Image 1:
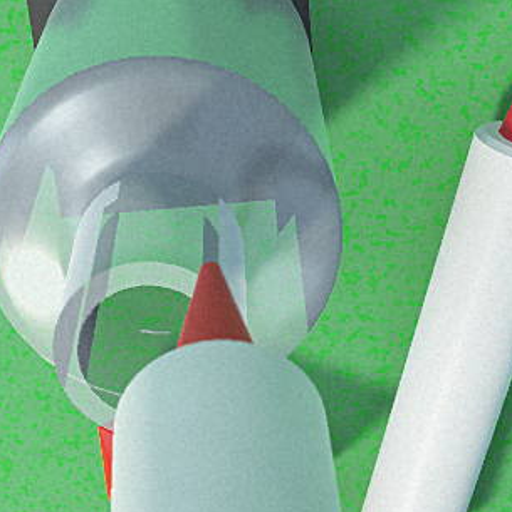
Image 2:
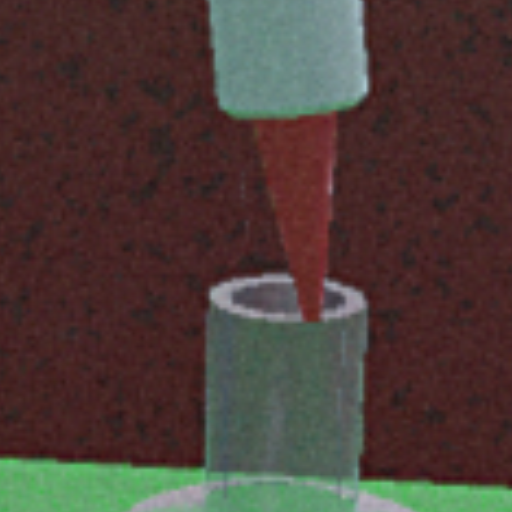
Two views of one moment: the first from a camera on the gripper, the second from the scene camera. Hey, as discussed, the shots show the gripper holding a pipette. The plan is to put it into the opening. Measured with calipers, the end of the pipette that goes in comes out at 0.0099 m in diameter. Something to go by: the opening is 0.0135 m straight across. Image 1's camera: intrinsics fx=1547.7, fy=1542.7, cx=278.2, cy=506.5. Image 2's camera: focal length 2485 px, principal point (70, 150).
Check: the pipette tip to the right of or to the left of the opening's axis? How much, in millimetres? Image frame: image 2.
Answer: right, 3 mm
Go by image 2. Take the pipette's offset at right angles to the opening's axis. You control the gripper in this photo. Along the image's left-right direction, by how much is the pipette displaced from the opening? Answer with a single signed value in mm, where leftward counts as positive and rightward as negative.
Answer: -3 mm
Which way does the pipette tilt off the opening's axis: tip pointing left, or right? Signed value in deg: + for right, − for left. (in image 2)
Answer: 7
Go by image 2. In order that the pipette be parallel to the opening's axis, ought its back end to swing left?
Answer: no
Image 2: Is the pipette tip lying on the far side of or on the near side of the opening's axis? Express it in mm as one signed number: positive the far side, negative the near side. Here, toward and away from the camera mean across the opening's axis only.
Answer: -10
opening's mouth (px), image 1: (150, 353)
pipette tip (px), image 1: (210, 271)
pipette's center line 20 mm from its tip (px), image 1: (218, 395)
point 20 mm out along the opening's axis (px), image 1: (140, 457)
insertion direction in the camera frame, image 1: [-0.03, -0.51, 0.86]
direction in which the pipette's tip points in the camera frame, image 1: [-0.07, -0.61, 0.79]
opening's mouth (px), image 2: (287, 297)
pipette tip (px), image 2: (312, 320)
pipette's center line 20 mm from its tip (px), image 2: (296, 141)
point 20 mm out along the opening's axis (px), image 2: (293, 126)
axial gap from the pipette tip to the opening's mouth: 0 mm
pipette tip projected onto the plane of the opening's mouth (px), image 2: (312, 322)
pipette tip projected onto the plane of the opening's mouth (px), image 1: (210, 270)
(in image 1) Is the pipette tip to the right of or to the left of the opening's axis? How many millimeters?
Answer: right, 5 mm
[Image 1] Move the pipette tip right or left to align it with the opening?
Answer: left
